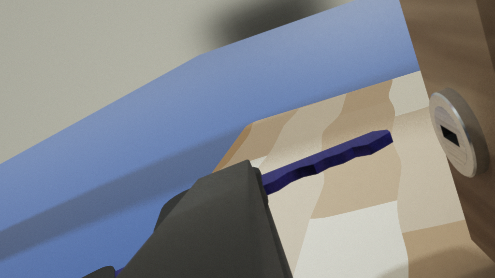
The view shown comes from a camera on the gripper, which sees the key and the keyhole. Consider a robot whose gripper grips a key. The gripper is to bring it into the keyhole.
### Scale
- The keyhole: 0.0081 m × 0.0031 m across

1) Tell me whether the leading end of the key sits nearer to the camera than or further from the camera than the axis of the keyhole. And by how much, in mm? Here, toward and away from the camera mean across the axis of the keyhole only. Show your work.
Tip at (390, 135), keyhole at (449, 135)
Gap along the axis ≈ 9.4 mm
Pushed straight in, it lands at (427, 121)
Its miss has a component of 14.5 px further from the camera
Scale that way ≈ 1.31 px/mm
Offset = 14.5 / 1.31 = 11.1 mm
Final answer: 11.1 mm further

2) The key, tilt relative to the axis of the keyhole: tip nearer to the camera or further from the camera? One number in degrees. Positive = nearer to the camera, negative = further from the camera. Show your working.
If it were straight, the key would be seen about 79° from end-on
It's seen about 79° from end-on
Its tail end leans 79 - 79 = 0°
Final answer: 0

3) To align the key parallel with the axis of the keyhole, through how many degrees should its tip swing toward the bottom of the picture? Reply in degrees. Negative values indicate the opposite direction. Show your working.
Tip at (390, 135)
30 mm back along its center line: (273, 181)
If it were straight, that would be at (273, 181)
The difference has a component of 0.3 px toward the bottom of the picture
At about 4.11 px/mm, that's 0.3 / 4.11 = 0.1 mm
Its tail end leans asin(0.1 / 30) = 0° that way
Final answer: 0

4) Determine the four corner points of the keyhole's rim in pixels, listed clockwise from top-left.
(440, 124), (456, 134), (460, 147), (443, 136)

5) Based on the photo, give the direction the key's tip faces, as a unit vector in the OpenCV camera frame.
[0.93, -0.37, -0.07]
